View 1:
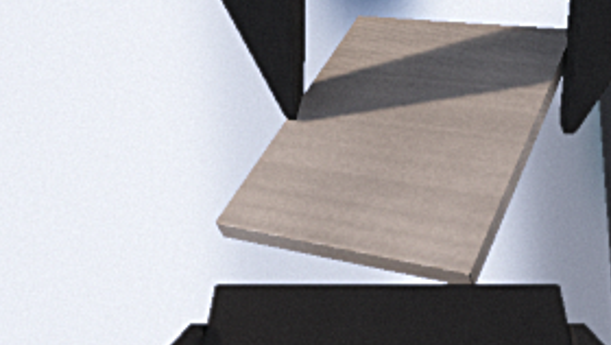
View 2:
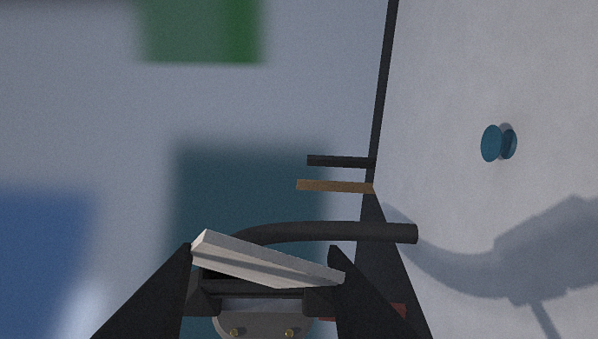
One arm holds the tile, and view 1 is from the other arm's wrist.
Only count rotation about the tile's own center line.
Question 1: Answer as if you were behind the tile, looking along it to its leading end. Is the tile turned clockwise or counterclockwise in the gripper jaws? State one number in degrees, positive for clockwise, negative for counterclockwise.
13.2
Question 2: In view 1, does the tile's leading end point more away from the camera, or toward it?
toward
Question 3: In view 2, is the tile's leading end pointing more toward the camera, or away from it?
away
